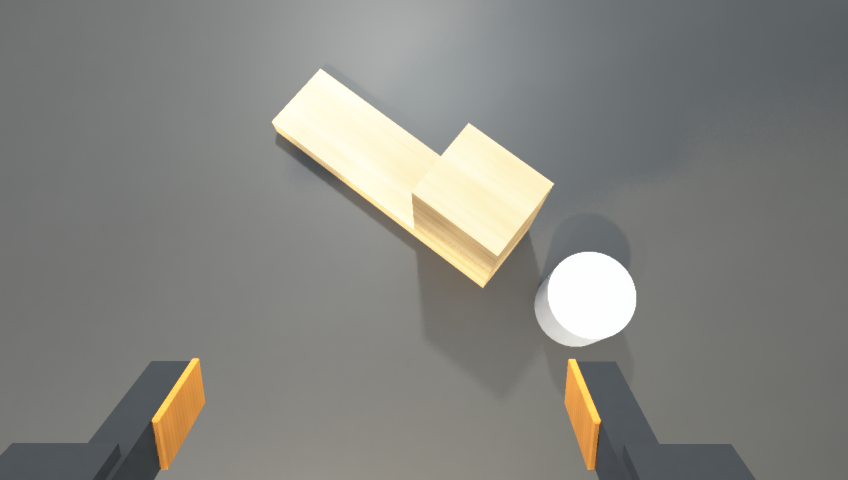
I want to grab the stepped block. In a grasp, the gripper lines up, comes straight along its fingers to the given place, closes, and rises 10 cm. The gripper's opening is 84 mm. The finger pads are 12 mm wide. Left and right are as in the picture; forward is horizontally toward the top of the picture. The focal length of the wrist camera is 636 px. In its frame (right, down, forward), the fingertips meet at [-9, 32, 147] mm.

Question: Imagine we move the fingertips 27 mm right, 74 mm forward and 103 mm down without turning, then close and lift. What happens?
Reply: It's held firmly, and lifts cleanly.

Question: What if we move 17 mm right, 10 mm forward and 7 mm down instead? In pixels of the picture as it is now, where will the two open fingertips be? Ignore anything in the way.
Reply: [284, 341] and [626, 342]

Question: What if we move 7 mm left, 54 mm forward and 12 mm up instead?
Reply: [174, 143] and [531, 143]
